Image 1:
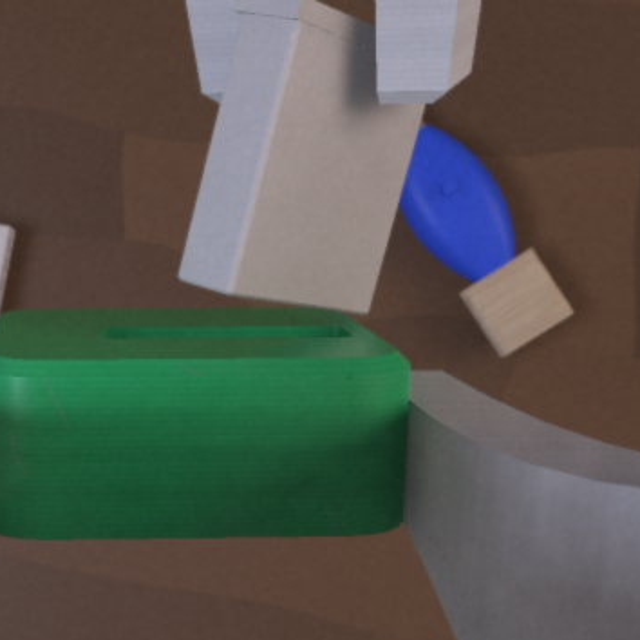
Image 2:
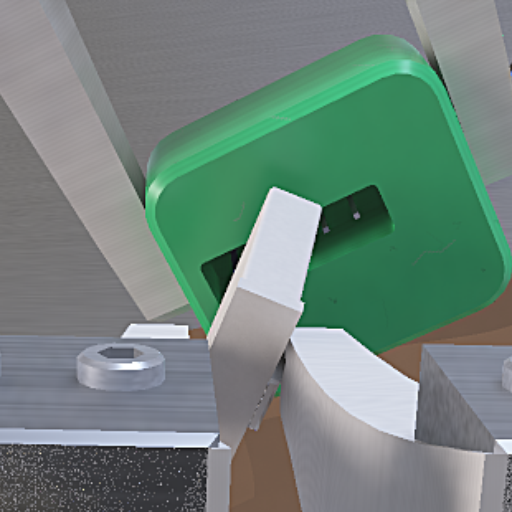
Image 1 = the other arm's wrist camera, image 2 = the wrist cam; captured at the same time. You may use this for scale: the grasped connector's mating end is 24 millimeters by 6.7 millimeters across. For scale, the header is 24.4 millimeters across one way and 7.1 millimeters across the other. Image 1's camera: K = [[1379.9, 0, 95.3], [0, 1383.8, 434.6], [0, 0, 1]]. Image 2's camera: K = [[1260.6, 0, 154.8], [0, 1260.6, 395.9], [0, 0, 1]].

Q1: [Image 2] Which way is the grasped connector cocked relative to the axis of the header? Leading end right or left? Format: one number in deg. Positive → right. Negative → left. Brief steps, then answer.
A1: Leading end at (262, 275)
20 mm back along its center line: (236, 360)
If it were straight, that would be at (273, 343)
The difference has a component of 39.7 px left
At about 8.97 px/mm, that's 39.7 / 8.97 = 4.4 mm
Its back end leans asin(4.4 / 20) = 13° that way, so its leading end points right
=> 13
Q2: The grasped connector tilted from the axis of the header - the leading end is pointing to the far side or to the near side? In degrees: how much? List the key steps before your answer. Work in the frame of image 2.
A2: Leading end at (262, 275)
20 mm back along its center line: (236, 360)
If it were straight, that would be at (273, 343)
The difference has a component of 11.5 px to the far side
At about 8.06 px/mm, that's 11.5 / 8.06 = 1.4 mm
Its back end leans asin(1.4 / 20) = 4° that way, so its leading end points to the near side
=> Near side, 4 degrees
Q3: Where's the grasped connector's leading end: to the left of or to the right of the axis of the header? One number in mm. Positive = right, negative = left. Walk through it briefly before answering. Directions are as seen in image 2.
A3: Leading end at (262, 275), header at (296, 248)
Gap along the axis ≈ 3.3 mm
Pushed straight in, it lands at (260, 265)
Its miss has a component of 39.2 px left
Scale that way ≈ 7.92 px/mm
Offset = 39.2 / 7.92 = 4.9 mm
=> -4.9
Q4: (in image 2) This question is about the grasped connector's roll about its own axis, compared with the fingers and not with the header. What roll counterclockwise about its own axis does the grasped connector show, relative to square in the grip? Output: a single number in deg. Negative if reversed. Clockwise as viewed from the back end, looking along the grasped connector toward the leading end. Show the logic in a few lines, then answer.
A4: Across its leading end, its midline runs from (237, 265) to (286, 285)
Square in the fingers, that would run from (235, 272) to (288, 278)
So it's rolled about 17° clockwise
=> -17
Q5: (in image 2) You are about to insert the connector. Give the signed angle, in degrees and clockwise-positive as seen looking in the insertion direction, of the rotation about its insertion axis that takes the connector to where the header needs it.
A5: +44°
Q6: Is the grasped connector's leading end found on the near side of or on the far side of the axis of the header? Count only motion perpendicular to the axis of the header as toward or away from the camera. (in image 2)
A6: Far side
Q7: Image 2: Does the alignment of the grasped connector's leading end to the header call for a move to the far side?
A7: No
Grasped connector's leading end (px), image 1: (276, 298)
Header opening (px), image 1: (224, 332)
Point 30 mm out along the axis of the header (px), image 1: (230, 14)
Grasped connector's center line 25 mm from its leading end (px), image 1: (344, 40)
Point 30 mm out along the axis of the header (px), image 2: (321, 350)
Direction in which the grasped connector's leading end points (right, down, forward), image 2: [0.21, -0.56, 0.80]
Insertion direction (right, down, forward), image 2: [0.01, -0.46, 0.89]
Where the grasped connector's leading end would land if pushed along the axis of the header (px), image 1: (275, 331)
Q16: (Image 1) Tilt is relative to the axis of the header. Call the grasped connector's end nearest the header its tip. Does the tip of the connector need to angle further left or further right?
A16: Further right
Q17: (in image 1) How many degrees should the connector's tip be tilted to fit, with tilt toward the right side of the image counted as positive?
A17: 13°
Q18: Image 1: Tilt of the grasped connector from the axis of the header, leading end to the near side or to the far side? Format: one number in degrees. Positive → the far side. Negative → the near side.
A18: -3
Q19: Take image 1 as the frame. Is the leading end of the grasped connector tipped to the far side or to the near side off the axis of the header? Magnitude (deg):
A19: Near side, 3 degrees
